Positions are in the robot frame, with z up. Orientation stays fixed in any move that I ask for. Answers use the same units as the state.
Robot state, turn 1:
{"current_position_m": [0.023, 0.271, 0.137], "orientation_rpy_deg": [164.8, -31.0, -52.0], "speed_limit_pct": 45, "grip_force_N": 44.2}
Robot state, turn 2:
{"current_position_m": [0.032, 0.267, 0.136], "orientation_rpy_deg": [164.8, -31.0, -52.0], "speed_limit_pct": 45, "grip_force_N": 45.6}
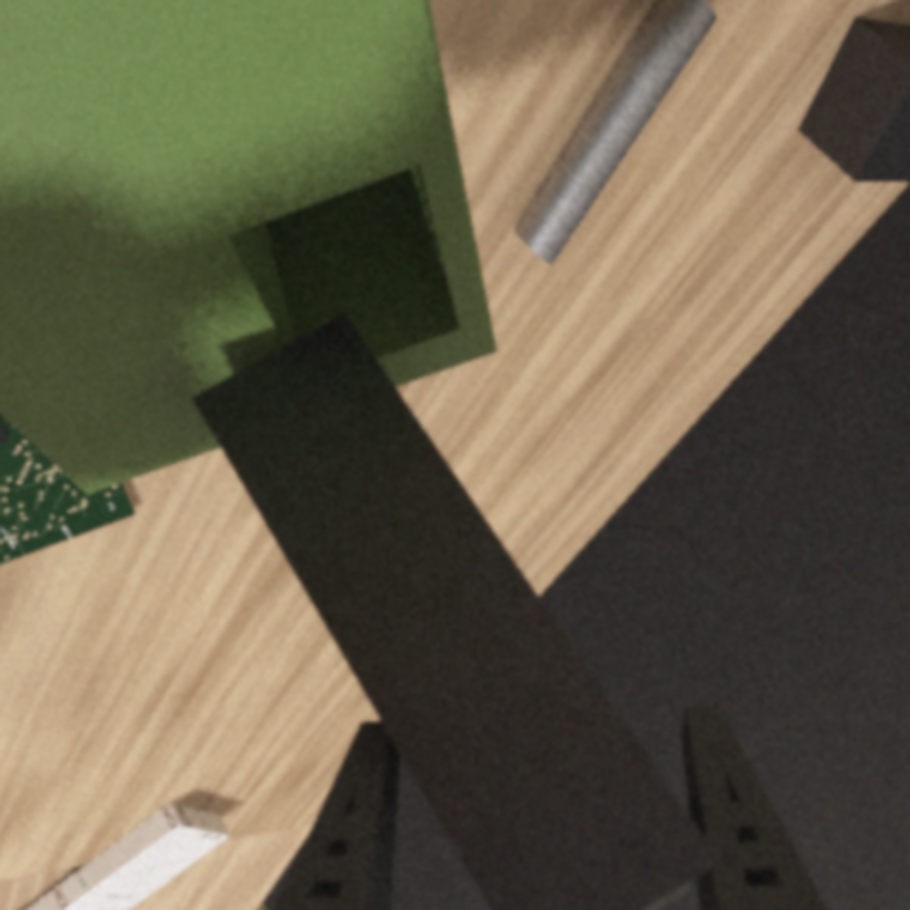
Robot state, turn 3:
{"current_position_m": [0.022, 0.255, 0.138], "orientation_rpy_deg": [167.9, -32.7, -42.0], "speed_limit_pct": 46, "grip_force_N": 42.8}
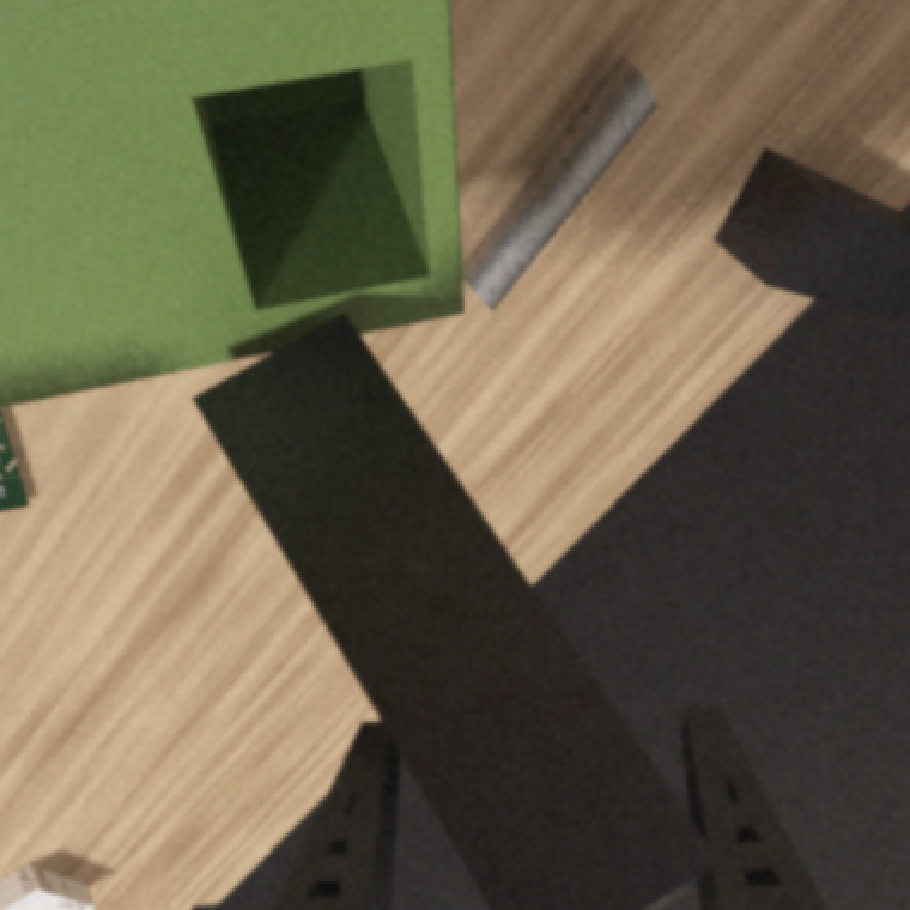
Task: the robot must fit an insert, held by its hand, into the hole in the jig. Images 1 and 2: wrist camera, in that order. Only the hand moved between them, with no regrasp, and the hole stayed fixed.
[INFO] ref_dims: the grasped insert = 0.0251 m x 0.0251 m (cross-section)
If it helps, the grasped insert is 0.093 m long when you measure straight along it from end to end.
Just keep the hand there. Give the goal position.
[0.022, 0.255, 0.138]
